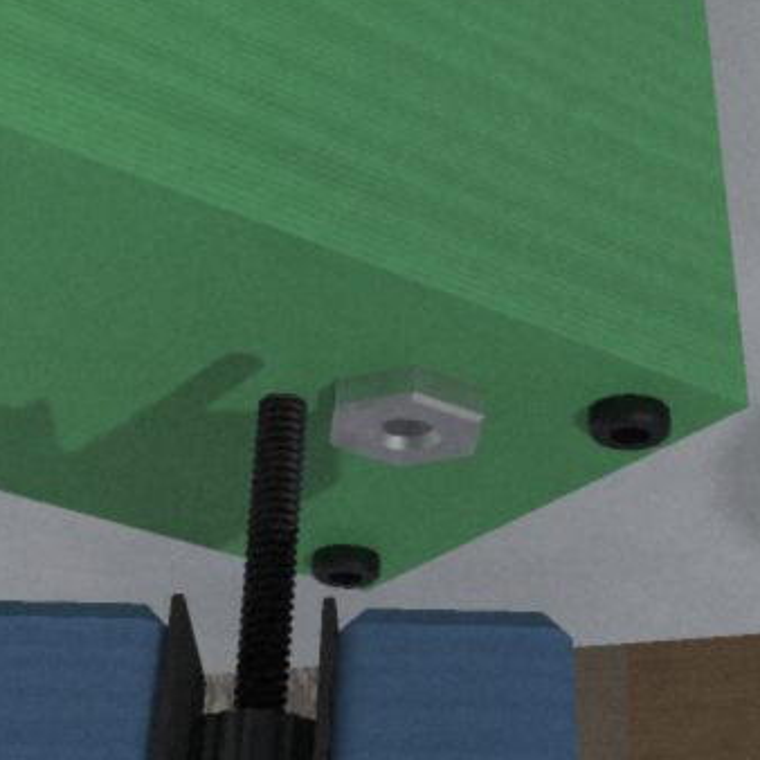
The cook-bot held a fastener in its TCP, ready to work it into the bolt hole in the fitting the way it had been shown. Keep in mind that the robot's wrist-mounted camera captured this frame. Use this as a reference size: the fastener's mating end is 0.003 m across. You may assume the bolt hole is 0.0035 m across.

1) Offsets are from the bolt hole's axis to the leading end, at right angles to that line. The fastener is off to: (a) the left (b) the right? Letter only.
a
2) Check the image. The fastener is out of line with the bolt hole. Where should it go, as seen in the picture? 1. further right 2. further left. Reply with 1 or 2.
1
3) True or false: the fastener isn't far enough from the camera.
True
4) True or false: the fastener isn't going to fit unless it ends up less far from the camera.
False
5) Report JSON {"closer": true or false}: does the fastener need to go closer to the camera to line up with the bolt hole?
{"closer": false}
